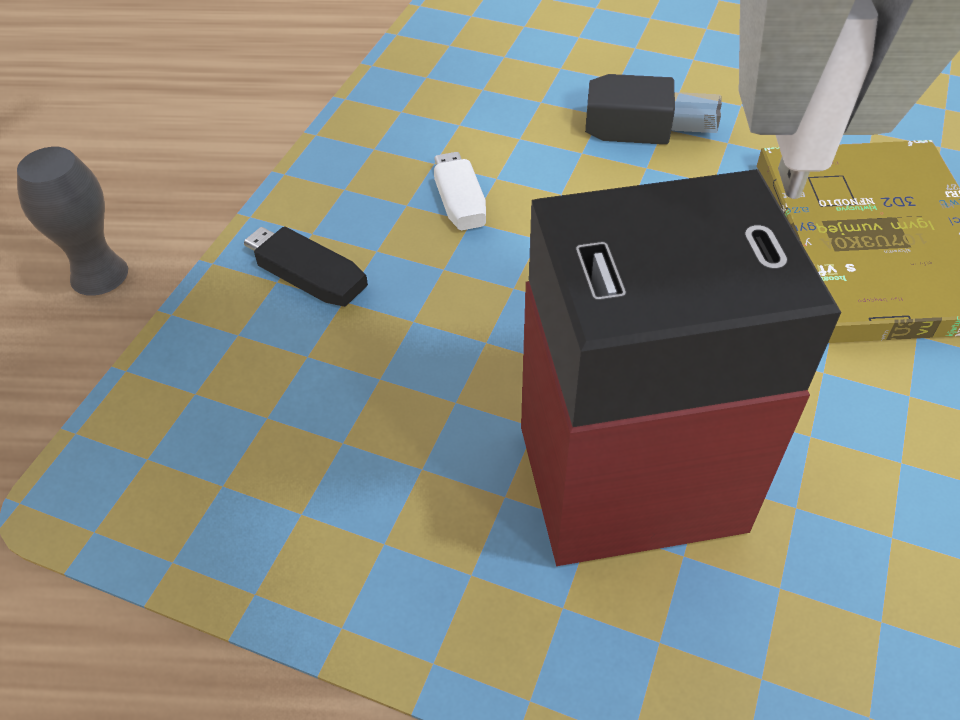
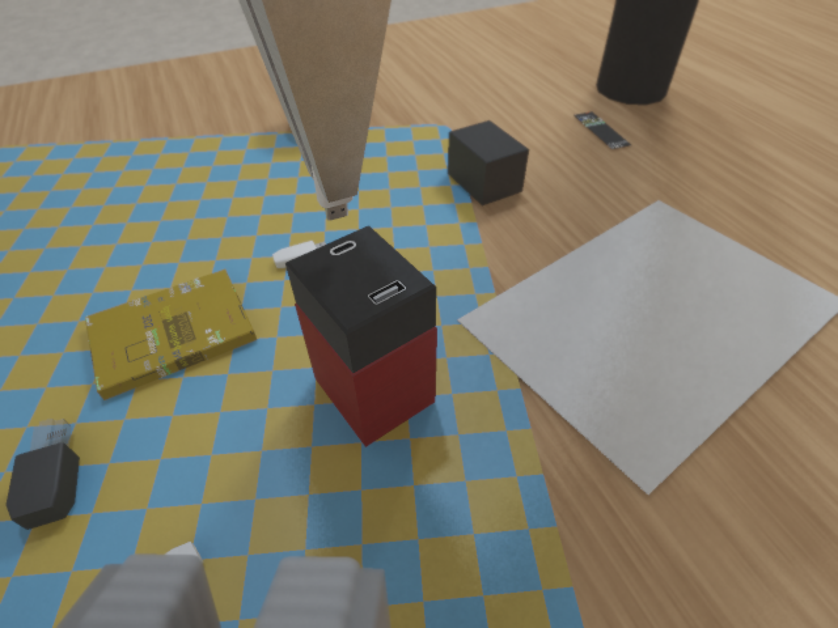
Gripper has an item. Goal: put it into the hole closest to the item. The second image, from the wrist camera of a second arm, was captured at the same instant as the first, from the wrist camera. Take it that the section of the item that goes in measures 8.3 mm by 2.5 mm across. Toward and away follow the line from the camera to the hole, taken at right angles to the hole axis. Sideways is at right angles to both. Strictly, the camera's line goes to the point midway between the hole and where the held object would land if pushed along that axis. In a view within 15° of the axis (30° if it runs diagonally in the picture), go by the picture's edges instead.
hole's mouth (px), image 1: (765, 246)
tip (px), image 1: (789, 182)
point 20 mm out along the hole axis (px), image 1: (794, 154)
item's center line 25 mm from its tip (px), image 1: (836, 46)
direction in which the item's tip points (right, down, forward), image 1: [0.00, 0.62, 0.79]
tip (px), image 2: (337, 216)
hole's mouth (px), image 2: (343, 248)
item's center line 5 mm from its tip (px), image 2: (336, 205)
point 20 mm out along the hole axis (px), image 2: (336, 204)
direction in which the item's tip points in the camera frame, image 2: [0.00, 0.69, 0.72]
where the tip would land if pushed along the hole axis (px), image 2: (342, 247)
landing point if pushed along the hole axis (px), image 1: (769, 245)

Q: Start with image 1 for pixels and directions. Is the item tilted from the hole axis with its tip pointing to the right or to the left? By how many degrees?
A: left, 1°

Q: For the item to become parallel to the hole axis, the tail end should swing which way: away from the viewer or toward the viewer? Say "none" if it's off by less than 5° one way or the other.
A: none

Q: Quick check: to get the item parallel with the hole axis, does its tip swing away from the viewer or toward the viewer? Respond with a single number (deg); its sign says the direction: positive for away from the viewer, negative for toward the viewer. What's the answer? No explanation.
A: -1

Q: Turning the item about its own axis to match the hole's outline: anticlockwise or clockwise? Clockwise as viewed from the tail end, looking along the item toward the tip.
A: anticlockwise

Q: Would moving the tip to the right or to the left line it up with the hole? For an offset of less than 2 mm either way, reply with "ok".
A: ok
